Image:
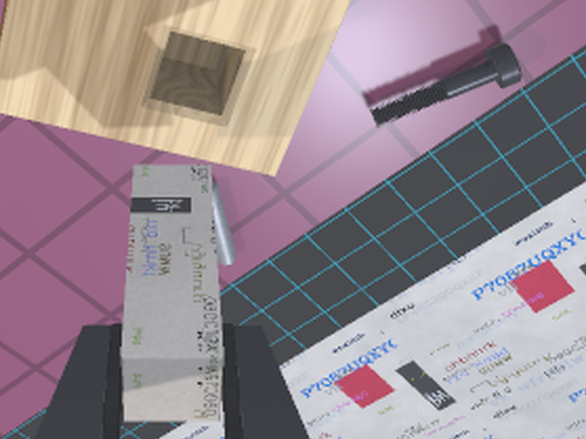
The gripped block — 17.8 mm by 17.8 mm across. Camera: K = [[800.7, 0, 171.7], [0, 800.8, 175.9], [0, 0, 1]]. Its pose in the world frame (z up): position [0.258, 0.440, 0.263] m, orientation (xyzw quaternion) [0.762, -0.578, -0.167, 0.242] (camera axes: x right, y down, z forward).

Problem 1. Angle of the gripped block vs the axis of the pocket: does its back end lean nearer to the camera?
No
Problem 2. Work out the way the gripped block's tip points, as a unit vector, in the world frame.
[0.04, -0.02, -1.00]
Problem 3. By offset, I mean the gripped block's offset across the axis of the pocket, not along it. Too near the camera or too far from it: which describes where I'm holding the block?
Too far from it.
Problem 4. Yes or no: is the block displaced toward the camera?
No
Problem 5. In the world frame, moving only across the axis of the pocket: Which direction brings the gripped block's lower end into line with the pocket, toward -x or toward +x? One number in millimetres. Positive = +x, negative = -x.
19.1
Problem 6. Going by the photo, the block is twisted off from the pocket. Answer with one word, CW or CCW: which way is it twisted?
CCW
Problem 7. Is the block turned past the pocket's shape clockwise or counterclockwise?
counterclockwise
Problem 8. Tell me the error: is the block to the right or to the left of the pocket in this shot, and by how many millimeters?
To the left, 8.3 millimeters
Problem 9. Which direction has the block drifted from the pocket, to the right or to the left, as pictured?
It has drifted to the left.
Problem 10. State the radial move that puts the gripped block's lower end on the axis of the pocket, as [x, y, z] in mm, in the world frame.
[19.1, -1.8, 0.0]
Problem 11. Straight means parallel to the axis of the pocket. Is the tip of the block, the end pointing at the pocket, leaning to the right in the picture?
Yes
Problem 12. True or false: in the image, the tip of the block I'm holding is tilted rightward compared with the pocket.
True
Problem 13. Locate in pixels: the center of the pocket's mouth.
(197, 78)
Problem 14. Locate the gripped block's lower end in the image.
(172, 194)
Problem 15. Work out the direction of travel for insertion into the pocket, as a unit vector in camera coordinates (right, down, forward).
[-0.03, -0.56, 0.83]
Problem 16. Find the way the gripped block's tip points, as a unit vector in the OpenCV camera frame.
[0.00, -0.59, 0.81]
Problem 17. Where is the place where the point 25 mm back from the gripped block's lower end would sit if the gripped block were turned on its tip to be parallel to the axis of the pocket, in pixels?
(175, 263)
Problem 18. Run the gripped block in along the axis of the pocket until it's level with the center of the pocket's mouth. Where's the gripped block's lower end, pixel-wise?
(169, 139)
